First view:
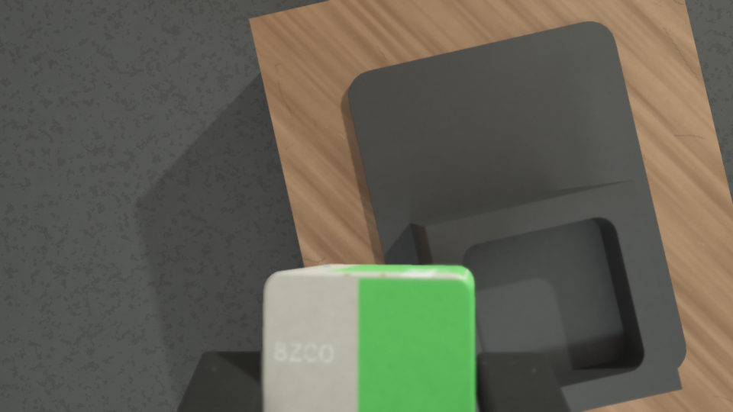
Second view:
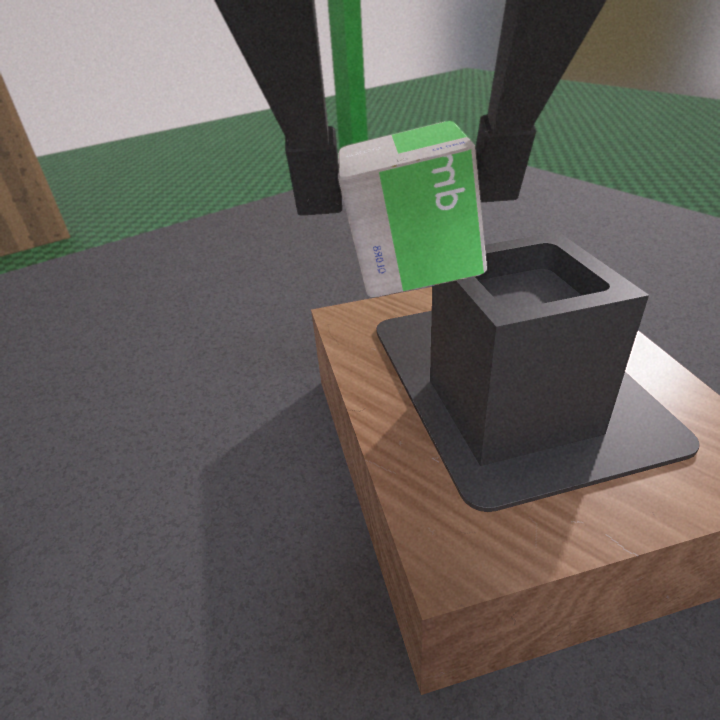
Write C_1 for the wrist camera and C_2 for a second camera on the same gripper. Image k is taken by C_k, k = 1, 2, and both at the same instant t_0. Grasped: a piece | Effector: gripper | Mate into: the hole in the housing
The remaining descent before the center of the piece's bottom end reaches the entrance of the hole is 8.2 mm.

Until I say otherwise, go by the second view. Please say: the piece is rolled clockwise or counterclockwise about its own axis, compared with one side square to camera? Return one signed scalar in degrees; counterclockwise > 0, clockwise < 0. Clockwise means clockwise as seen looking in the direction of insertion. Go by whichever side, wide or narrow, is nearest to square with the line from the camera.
+3
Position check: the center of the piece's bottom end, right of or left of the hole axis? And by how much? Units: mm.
left, 28 mm
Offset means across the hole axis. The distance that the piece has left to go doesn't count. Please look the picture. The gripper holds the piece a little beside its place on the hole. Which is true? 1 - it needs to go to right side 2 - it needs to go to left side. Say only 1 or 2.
1
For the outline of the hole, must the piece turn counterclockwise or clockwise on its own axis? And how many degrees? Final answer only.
counterclockwise, 13°
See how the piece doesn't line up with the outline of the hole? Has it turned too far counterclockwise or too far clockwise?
clockwise
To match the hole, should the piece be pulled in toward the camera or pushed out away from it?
Pushed out
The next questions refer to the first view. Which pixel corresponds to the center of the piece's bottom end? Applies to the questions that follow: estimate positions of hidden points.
(392, 345)
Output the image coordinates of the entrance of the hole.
(553, 307)
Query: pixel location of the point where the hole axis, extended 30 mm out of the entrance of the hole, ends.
(617, 341)
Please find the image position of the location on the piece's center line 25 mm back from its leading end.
(368, 376)
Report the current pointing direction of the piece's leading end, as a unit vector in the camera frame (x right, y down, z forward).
[0.17, 0.06, 0.98]
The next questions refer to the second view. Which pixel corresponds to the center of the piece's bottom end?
(420, 262)
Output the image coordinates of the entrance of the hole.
(531, 272)
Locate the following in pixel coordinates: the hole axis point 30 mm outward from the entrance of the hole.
(549, 157)
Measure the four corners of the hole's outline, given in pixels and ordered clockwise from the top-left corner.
(457, 258), (551, 241), (616, 288), (506, 310)
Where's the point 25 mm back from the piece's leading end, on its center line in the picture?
(402, 160)
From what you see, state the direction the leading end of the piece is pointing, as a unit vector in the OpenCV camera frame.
[0.22, 0.80, 0.55]
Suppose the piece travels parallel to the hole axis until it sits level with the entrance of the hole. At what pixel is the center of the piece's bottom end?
(420, 290)
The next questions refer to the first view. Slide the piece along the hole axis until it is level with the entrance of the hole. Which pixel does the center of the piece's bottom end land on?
(391, 336)
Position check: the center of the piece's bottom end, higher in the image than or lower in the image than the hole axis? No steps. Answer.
lower
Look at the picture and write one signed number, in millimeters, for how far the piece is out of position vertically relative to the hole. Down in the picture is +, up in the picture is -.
+5 mm
